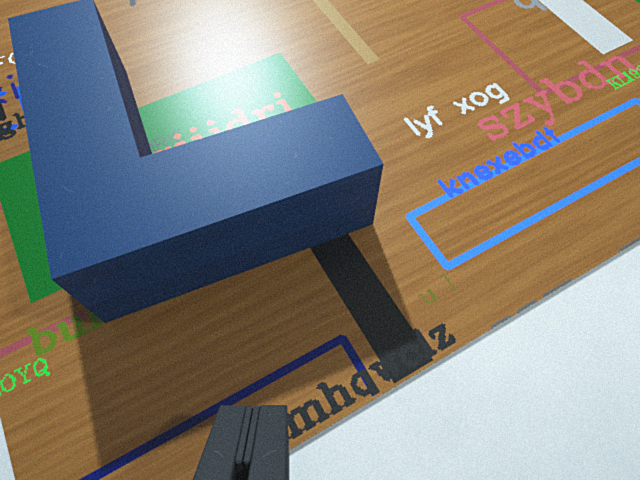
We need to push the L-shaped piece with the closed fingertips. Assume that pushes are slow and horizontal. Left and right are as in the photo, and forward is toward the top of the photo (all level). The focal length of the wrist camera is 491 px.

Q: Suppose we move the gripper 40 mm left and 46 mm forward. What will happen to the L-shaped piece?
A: It slides, and turns clockwise by about 15° (seen from above).

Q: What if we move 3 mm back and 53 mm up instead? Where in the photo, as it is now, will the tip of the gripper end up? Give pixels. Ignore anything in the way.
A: [200, 405]

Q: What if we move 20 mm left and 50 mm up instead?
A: [59, 386]
